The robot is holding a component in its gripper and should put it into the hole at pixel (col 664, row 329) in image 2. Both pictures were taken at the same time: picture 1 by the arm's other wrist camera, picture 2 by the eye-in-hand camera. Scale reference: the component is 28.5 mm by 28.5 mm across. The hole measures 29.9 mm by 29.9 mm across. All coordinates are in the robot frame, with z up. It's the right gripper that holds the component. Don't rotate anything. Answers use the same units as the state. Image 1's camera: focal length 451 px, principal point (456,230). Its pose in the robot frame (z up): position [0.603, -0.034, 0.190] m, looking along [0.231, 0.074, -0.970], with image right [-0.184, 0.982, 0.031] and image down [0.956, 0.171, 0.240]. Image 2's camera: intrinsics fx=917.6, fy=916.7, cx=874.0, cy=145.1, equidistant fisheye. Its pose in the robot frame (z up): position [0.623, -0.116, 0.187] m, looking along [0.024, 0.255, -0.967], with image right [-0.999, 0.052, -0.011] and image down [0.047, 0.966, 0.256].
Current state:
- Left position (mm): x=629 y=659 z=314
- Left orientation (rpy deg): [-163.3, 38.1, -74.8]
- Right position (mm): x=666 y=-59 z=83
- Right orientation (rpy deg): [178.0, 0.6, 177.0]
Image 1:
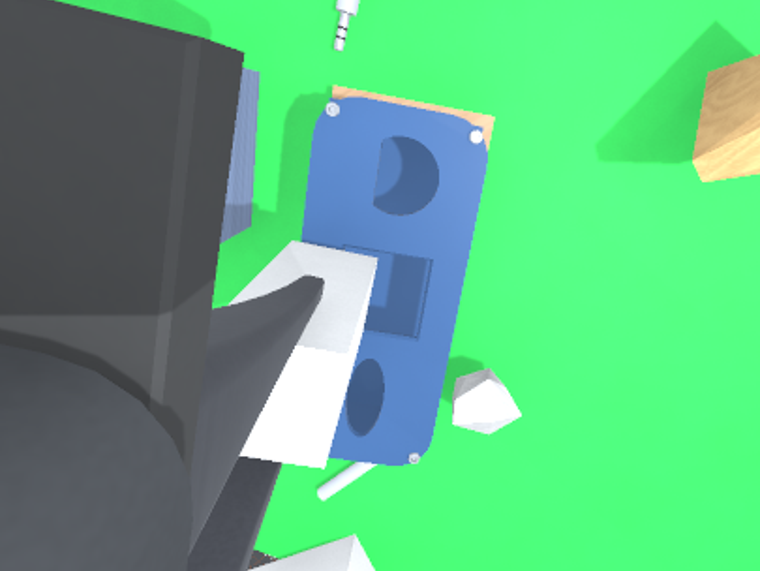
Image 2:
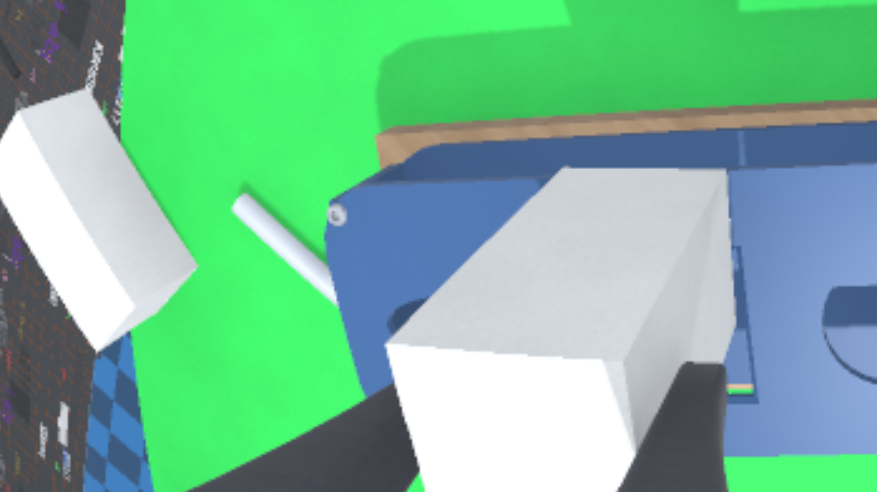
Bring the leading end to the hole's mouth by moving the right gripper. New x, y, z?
x=667 y=-41 z=79

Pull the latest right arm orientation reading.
[178.0, 0.6, 177.0]

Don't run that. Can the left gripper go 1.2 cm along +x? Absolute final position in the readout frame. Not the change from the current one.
x=641 y=659 z=314
